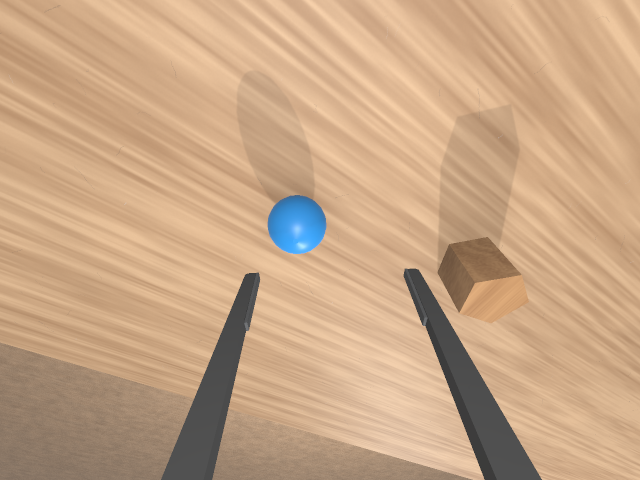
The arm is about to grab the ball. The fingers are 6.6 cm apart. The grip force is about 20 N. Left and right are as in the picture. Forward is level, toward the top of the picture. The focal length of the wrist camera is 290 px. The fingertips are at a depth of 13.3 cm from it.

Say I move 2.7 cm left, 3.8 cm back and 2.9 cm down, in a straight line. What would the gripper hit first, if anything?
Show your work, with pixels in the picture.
Path of the gripper's tip: (331, 273) to (284, 290)
Height above the table: 6.2 cm to 3.3 cm
Nothing is in the way.
Answer: Nothing
